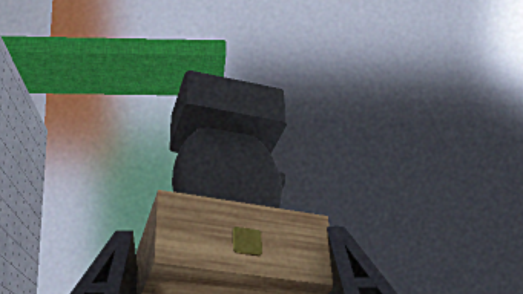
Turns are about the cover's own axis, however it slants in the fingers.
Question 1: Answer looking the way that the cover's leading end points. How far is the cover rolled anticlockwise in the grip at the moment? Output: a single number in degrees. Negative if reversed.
-17
